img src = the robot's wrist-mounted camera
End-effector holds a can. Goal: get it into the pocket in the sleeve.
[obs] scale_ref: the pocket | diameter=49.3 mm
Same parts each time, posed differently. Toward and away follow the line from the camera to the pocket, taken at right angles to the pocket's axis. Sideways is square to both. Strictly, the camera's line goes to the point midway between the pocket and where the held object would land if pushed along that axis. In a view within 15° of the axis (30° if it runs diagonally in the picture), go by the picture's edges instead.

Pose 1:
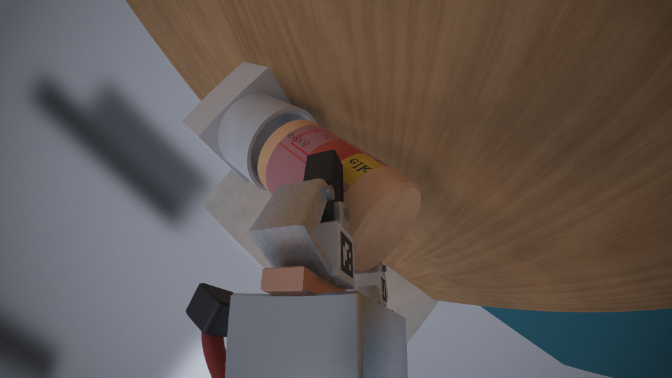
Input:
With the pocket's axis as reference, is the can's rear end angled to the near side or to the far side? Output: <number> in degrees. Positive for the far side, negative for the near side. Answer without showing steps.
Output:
-3

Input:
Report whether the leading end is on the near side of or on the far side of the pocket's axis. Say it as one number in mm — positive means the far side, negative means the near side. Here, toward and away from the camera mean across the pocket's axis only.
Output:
-6

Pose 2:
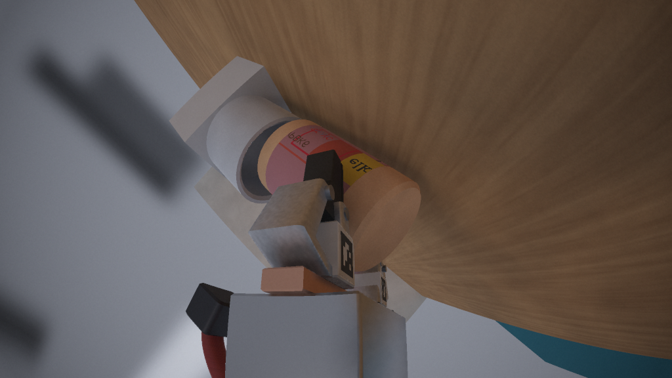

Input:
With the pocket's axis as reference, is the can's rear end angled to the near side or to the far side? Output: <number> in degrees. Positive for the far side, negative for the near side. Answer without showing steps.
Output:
-6

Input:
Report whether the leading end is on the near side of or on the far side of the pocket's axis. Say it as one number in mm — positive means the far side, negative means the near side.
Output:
+3

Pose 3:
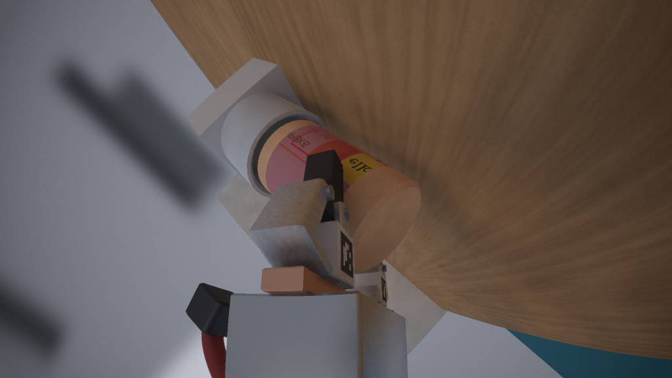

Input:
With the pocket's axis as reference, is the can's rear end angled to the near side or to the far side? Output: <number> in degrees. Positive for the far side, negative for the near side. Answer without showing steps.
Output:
0

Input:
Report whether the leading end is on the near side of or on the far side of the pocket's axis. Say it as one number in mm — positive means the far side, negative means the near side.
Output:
0

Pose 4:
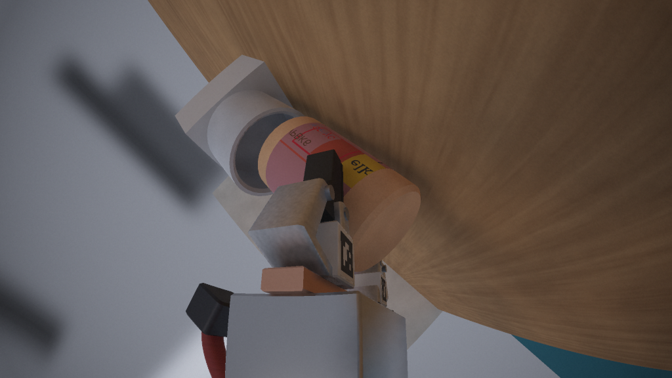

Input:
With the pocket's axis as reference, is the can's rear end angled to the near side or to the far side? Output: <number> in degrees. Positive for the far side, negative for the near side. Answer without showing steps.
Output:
+1

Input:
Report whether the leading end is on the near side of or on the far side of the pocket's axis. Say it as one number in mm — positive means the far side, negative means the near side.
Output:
+6

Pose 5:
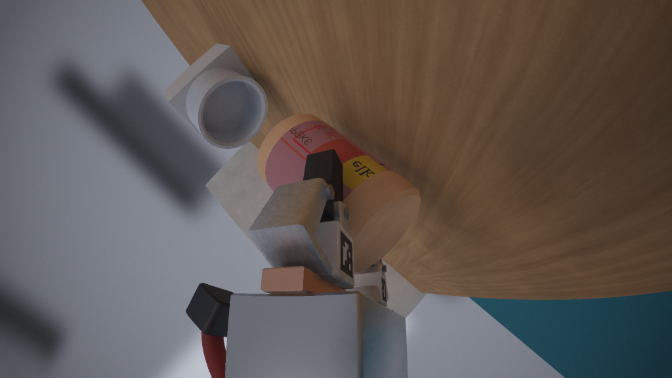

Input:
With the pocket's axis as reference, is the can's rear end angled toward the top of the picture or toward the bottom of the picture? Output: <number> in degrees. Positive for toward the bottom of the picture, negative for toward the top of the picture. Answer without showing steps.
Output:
+5

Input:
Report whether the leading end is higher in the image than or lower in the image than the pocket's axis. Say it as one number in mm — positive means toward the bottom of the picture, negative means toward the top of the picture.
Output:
+5

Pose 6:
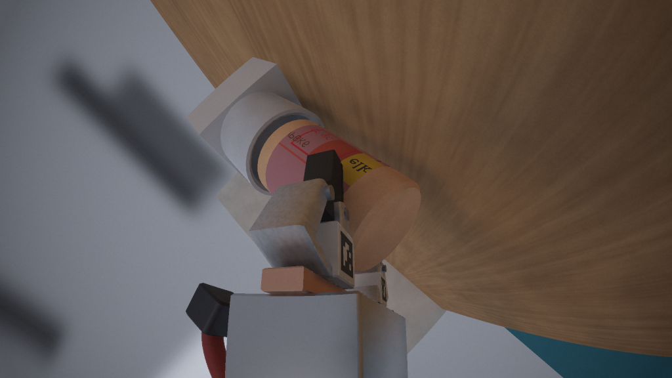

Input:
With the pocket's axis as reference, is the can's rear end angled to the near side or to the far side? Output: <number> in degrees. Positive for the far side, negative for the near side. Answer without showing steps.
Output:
0

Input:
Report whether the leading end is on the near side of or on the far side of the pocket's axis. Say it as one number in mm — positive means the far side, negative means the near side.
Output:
0

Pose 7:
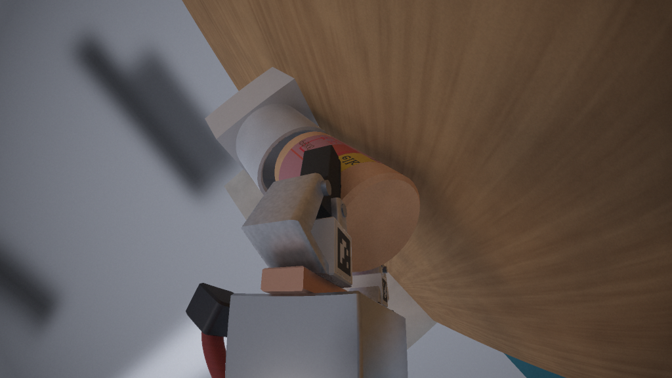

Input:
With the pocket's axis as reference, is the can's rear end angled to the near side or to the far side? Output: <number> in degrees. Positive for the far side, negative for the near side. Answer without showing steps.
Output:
-17

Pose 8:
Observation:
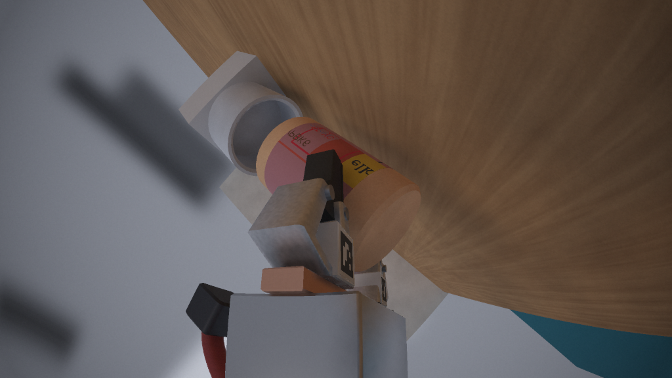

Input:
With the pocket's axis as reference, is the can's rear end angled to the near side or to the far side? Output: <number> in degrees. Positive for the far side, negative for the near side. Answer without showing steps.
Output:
+3

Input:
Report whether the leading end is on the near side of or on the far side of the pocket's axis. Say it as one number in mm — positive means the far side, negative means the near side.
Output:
0
